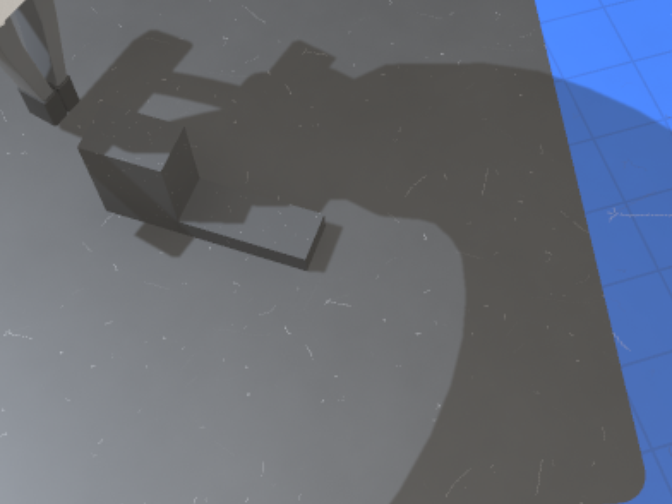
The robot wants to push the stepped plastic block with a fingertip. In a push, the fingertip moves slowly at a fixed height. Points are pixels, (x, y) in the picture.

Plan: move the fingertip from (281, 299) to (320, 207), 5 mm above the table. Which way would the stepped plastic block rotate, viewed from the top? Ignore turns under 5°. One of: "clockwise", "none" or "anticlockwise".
anticlockwise
